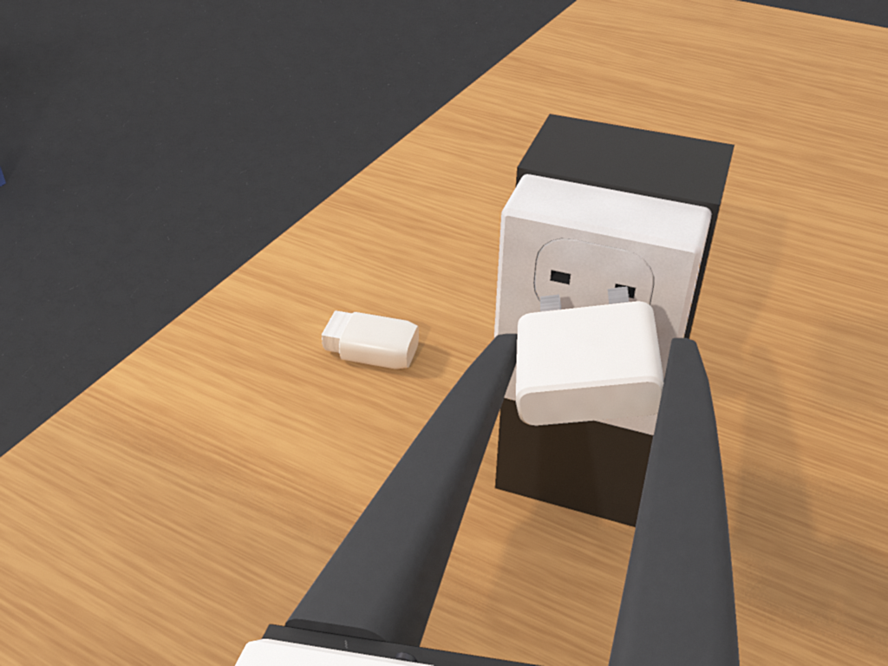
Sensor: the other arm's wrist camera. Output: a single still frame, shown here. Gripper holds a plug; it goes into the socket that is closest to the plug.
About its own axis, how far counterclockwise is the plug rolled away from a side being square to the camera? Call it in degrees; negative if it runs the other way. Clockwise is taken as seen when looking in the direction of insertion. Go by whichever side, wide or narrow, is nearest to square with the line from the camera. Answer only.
3
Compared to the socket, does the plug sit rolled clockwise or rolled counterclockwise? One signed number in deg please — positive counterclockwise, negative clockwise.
12
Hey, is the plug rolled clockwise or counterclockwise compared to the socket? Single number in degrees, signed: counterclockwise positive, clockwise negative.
12
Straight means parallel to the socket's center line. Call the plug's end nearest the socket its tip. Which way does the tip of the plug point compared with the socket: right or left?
Left
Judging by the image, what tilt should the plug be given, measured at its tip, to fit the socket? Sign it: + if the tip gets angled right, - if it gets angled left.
15°
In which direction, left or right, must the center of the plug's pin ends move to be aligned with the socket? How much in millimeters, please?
right, 1.1 mm
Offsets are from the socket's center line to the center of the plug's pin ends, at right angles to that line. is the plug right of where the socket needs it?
no
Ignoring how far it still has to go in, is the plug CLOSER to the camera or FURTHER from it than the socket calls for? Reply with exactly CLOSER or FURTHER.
CLOSER
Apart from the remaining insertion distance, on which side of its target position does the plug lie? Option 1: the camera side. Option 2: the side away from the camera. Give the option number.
1
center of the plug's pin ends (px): [583, 295]
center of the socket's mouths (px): [592, 284]
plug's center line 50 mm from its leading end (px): [590, 400]
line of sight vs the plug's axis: 37°
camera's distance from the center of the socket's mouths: 31.6 cm
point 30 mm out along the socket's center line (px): [570, 337]
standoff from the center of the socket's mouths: 8.4 mm
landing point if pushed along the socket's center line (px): [589, 281]
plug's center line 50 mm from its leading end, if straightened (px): [544, 392]
